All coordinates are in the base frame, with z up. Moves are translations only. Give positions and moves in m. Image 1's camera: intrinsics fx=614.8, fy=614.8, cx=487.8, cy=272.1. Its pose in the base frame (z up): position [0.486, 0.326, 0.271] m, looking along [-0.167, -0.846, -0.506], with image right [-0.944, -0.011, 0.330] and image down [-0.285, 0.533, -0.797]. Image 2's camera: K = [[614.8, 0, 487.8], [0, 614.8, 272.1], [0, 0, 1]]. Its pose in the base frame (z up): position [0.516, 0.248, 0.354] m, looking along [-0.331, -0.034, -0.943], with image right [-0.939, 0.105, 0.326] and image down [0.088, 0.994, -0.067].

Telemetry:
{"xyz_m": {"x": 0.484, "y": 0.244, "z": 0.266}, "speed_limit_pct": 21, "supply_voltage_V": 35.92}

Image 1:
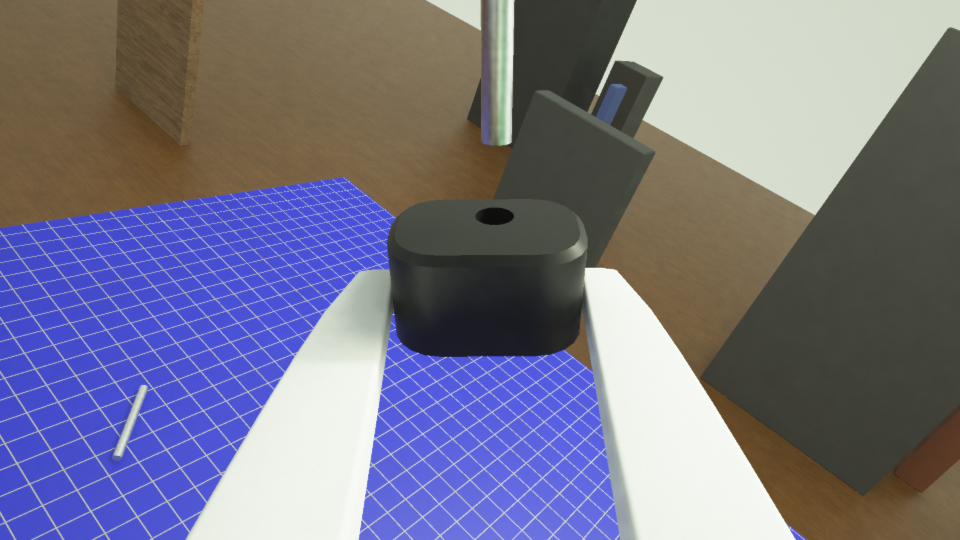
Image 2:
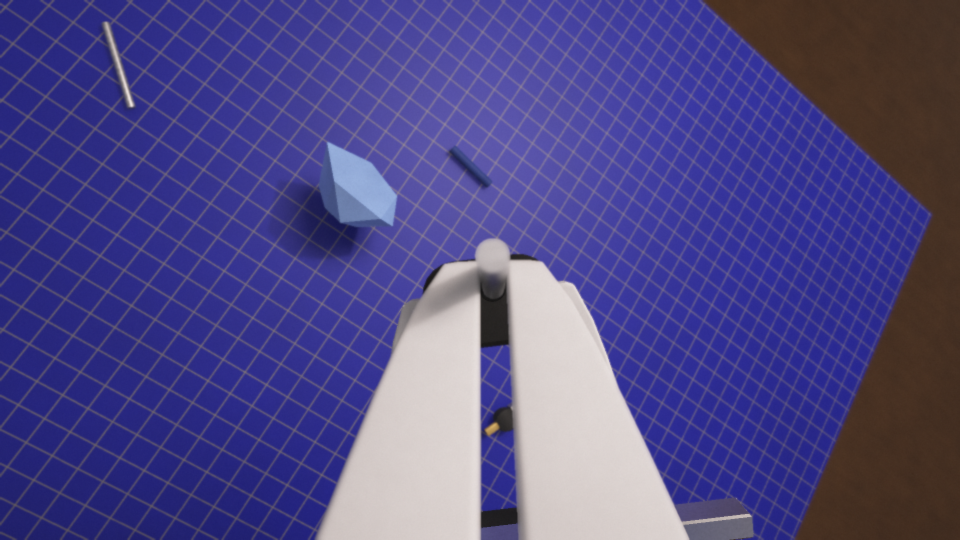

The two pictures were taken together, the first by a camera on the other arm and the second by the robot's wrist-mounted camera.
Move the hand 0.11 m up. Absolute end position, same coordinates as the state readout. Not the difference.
{"x": 0.484, "y": 0.244, "z": 0.376}
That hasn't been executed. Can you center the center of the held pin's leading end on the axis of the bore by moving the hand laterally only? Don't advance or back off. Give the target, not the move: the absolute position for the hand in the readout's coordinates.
{"x": 0.484, "y": 0.244, "z": 0.266}
